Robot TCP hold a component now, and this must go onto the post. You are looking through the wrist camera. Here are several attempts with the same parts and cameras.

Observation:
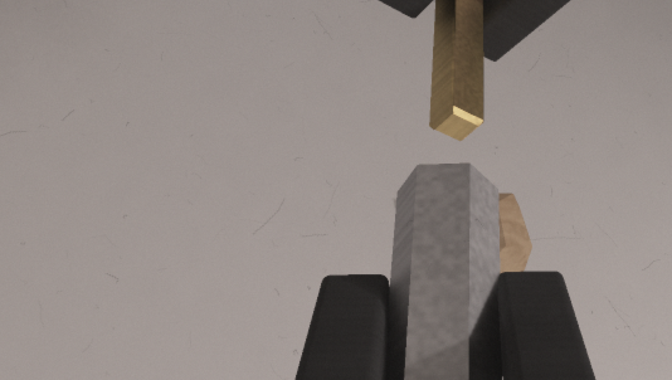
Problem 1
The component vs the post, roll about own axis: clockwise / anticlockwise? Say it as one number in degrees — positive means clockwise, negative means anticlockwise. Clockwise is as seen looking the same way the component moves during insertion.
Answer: -10.4
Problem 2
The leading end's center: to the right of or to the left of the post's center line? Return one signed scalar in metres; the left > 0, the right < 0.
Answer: 0.001
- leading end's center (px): (447, 188)
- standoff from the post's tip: 0.012 m

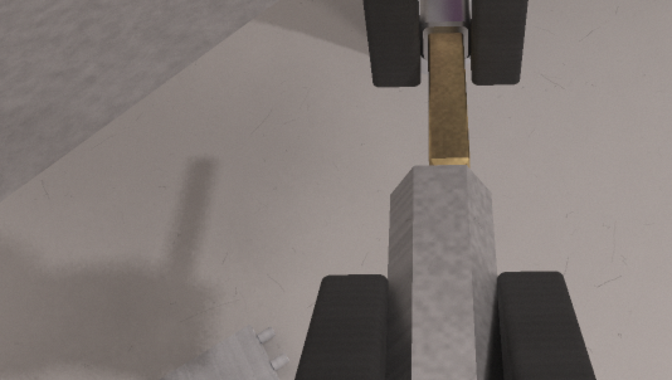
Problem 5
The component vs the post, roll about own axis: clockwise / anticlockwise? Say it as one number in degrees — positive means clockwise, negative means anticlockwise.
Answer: 29.7
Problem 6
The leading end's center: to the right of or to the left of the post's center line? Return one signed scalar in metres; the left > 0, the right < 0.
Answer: 0.001
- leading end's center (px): (440, 191)
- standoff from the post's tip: 0.007 m

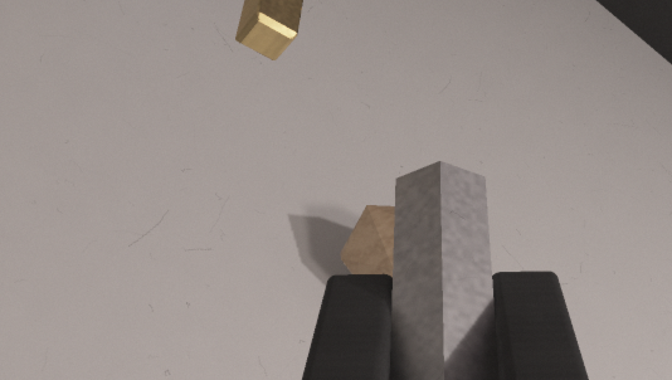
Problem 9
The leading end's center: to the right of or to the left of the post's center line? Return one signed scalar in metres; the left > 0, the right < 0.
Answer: -0.026
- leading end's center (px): (440, 191)
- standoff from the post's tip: 0.010 m

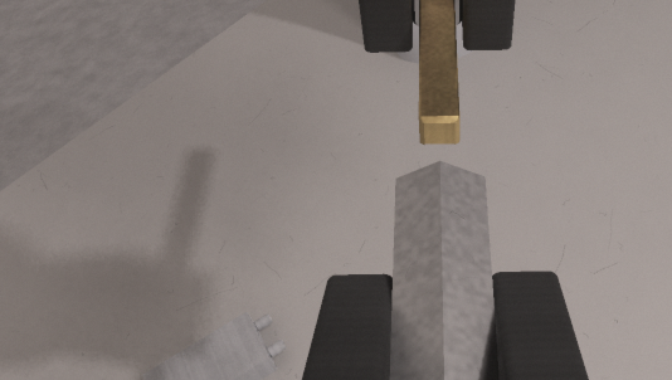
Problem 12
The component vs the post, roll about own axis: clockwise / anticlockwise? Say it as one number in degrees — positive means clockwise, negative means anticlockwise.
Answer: 0.0
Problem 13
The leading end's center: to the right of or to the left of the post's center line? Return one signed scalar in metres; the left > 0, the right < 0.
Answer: 0.000
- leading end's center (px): (440, 191)
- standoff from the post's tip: 0.012 m

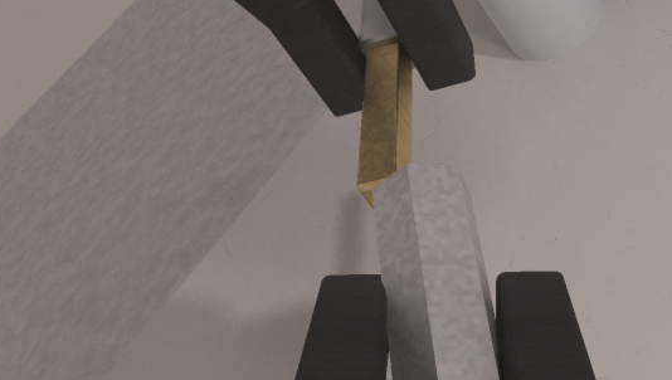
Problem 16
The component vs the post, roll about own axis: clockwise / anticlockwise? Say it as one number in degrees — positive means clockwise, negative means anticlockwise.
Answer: 4.5
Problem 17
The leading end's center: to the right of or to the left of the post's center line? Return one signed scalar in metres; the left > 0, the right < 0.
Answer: -0.006
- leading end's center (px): (421, 189)
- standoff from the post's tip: 0.001 m

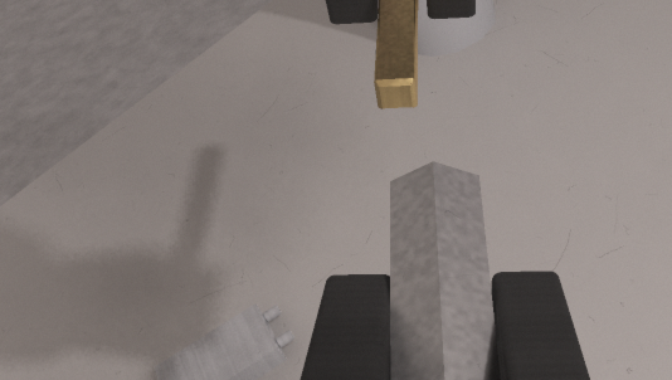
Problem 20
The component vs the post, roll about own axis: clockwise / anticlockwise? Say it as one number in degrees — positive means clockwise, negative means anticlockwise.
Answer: 0.2
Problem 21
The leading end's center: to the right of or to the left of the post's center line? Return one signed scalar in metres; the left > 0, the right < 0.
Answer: -0.006
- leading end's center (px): (435, 193)
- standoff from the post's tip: 0.016 m

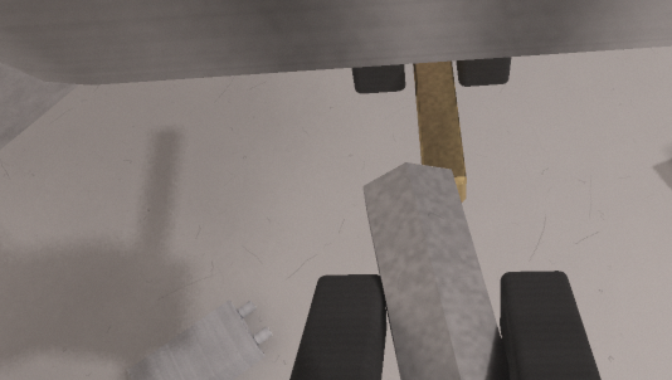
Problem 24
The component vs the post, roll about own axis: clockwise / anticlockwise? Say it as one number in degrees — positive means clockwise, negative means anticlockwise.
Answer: 0.0
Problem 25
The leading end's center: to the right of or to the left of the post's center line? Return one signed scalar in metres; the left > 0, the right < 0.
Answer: 0.005
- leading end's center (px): (408, 191)
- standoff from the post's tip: 0.001 m

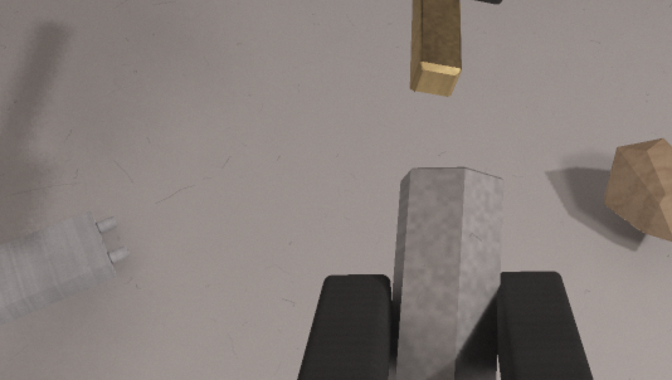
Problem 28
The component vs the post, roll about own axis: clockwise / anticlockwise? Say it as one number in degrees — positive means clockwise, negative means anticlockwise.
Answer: -1.2
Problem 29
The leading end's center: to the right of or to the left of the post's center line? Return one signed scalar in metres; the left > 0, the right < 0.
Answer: -0.002
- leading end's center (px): (451, 178)
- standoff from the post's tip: 0.015 m
